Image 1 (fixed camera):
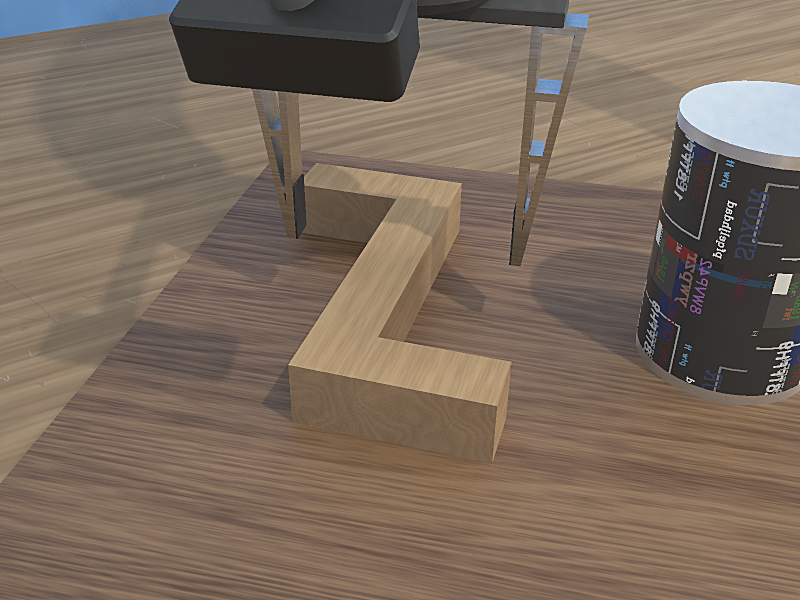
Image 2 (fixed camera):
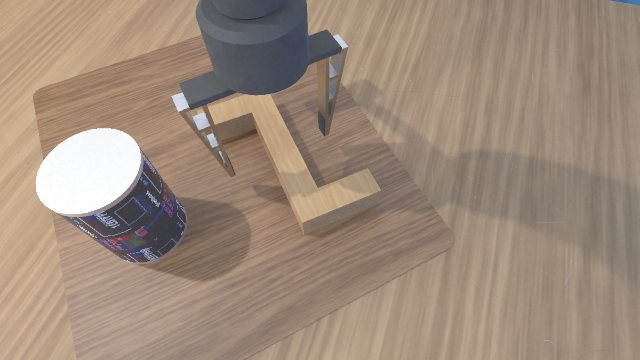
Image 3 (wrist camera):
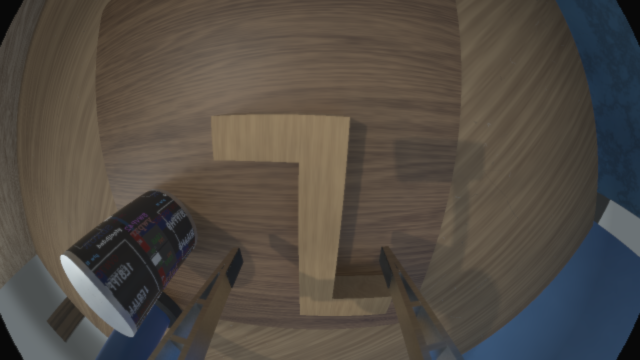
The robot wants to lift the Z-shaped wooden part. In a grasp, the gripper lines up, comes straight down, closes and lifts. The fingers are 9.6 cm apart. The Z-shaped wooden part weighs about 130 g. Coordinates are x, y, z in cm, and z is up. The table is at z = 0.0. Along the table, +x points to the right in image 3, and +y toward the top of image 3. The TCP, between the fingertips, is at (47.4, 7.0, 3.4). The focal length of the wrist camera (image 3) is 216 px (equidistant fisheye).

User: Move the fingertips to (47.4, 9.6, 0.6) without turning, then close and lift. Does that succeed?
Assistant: Yes

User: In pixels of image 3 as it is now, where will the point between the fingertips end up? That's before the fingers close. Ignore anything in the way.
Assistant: (310, 204)

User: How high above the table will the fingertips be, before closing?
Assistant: 0.6 cm
